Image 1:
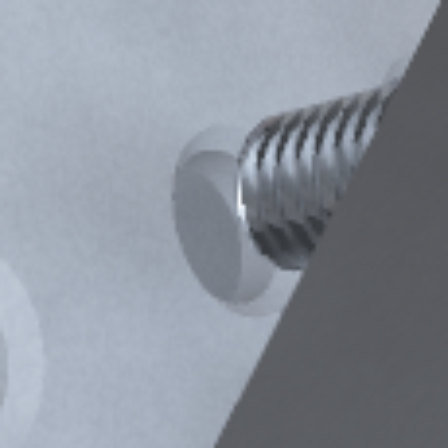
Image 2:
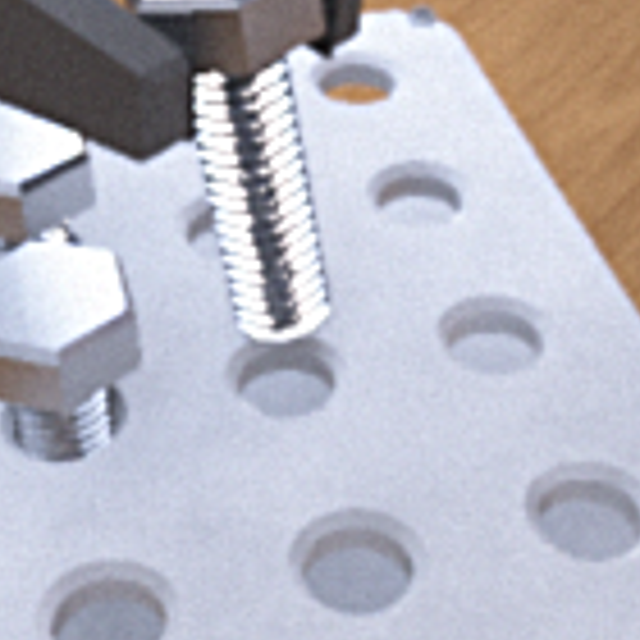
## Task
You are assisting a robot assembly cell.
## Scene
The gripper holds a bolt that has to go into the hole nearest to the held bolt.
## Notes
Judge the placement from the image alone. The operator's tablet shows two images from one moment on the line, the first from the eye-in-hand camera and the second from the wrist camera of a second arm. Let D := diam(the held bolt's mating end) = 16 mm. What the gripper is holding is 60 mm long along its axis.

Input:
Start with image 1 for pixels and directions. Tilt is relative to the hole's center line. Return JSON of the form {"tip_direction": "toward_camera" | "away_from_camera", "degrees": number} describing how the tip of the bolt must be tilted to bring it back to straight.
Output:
{"tip_direction": "toward_camera", "degrees": 9}
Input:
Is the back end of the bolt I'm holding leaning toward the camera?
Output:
Yes.
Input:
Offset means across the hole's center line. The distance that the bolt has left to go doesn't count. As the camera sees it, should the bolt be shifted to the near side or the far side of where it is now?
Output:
the far side
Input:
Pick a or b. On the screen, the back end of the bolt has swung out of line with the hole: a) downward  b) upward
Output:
a
